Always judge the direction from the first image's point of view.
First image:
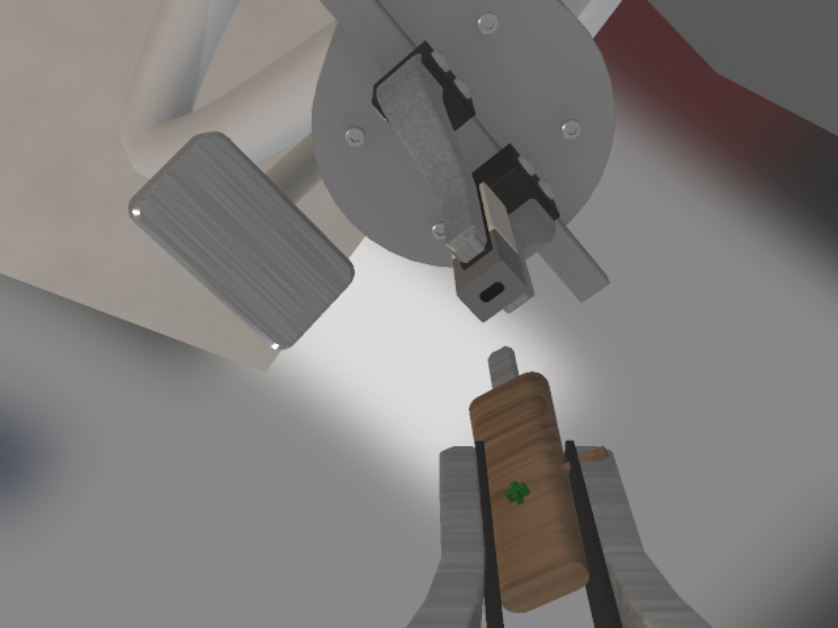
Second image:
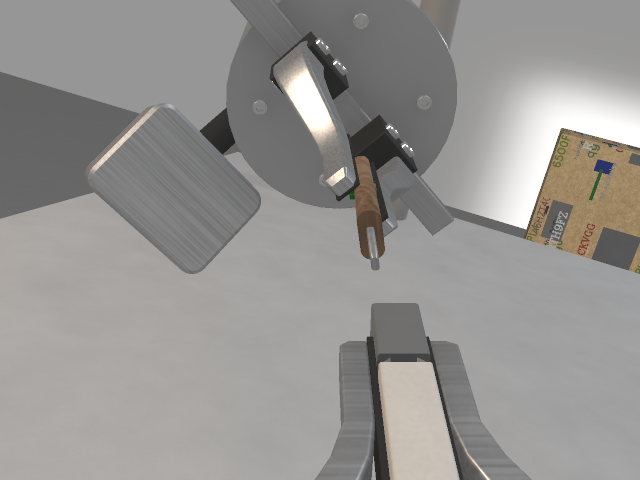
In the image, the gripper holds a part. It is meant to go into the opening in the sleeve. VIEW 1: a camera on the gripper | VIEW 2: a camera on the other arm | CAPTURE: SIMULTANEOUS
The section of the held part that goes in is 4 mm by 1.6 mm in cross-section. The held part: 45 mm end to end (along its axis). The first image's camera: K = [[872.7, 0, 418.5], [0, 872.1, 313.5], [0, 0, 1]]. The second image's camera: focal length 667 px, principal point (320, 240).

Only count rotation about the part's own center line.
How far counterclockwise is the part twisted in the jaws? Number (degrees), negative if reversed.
32

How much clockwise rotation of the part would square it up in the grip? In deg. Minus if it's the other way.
32
